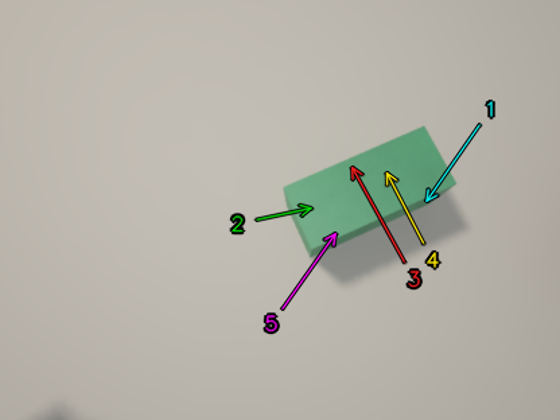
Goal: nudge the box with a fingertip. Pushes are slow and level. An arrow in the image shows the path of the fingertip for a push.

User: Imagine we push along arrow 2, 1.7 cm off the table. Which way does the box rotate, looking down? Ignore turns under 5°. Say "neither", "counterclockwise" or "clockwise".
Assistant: neither
